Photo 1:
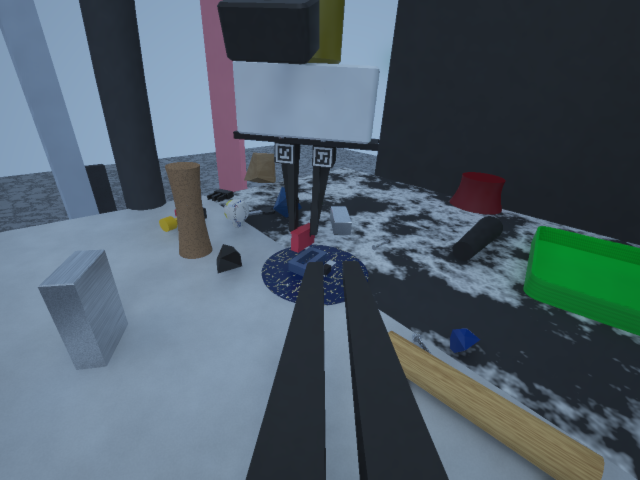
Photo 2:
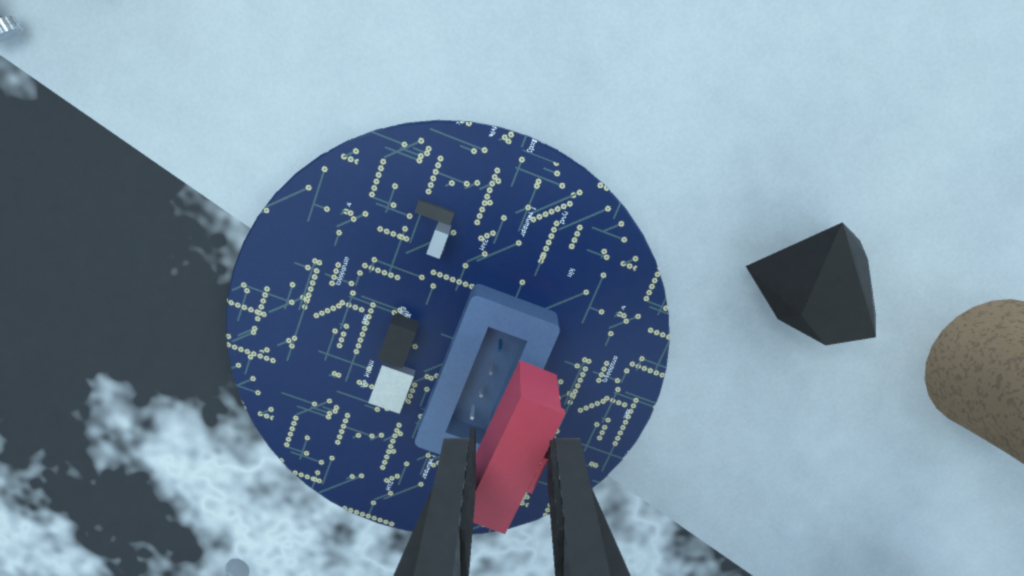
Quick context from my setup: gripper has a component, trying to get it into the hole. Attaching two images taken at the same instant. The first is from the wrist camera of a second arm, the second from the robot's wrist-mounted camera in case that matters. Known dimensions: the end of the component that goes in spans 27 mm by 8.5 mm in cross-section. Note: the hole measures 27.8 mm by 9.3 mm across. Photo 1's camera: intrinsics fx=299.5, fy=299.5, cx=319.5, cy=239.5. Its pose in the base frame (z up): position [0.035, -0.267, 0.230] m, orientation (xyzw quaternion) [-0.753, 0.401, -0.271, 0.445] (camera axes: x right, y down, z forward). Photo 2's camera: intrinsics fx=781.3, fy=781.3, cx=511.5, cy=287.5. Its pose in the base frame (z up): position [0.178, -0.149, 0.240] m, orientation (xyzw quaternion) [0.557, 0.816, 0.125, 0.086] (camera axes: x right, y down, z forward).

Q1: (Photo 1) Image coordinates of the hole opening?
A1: (308, 257)

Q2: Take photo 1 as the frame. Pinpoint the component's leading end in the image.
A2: (303, 246)

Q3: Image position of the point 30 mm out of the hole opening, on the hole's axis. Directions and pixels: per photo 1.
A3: (309, 229)

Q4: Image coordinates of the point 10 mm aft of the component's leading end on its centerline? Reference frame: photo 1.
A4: (303, 237)

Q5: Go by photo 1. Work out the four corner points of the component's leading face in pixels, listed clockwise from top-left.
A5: (291, 250), (307, 240), (314, 242), (298, 253)

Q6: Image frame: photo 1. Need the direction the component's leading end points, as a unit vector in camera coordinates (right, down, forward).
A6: [-0.05, 0.89, 0.46]

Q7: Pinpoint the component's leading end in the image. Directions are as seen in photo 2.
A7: (512, 420)

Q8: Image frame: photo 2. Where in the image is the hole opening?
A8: (485, 387)

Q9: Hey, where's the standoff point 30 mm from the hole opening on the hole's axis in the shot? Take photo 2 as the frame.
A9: (480, 454)

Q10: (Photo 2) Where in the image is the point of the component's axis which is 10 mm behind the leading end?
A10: (512, 442)

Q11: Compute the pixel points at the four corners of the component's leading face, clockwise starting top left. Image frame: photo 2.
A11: (519, 359), (556, 374), (506, 477), (470, 464)

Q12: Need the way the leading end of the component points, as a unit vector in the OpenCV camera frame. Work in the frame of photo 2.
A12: [0.00, -0.30, 0.95]

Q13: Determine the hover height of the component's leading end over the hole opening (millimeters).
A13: 9.4

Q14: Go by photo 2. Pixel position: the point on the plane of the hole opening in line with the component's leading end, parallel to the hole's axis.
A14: (512, 400)

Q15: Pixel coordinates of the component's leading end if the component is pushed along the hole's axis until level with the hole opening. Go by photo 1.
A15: (302, 254)

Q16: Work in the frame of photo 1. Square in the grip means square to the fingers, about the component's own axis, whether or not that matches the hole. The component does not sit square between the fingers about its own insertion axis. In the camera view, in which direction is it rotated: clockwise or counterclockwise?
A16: Clockwise

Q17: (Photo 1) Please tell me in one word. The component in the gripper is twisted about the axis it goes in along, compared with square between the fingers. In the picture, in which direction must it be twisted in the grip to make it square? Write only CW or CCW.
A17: CCW

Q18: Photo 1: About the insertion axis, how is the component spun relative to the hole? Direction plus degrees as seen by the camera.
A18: CW 2.0°

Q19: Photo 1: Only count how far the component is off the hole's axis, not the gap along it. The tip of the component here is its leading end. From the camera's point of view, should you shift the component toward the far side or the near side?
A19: The near side

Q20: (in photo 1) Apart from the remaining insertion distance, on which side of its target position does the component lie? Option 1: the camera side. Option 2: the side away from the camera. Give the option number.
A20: 2
